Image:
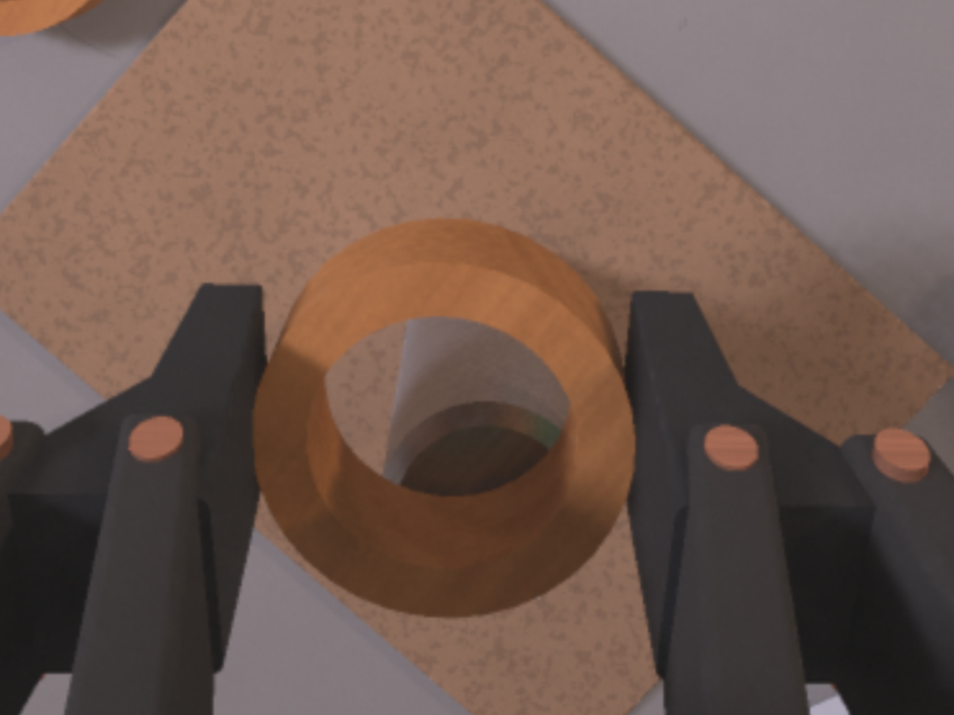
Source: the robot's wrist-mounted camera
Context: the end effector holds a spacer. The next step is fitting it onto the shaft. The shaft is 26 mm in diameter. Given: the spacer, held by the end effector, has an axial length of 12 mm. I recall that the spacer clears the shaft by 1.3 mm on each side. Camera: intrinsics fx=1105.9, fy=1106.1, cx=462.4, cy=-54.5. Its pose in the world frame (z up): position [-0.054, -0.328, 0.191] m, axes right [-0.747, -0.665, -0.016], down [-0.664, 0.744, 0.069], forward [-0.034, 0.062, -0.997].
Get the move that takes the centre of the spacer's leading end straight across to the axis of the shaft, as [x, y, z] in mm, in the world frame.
[-14.6, 9.7, 0.0]

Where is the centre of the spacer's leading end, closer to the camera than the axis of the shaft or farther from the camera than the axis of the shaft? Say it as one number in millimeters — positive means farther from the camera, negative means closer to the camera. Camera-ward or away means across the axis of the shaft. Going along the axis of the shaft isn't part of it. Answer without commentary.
-17

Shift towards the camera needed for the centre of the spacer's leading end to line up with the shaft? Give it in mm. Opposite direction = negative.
-17

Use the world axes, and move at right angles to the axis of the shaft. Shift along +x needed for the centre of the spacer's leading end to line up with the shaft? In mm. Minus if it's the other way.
-15

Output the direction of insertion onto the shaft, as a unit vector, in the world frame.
[0.00, 0.00, -1.00]

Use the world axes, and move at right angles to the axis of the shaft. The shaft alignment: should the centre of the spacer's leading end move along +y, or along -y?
+y

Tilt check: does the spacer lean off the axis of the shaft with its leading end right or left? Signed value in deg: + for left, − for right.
-1

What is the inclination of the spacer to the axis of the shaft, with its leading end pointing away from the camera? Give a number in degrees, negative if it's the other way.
-4

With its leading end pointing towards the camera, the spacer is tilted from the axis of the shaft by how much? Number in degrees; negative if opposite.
4
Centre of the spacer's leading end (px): (448, 383)
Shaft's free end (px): (487, 515)
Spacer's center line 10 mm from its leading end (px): (443, 433)
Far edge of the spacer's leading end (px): (445, 541)
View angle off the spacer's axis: 30°
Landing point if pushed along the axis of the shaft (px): (448, 376)
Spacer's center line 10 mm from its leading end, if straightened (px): (445, 426)
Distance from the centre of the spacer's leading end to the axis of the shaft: 18 mm
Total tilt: 5°
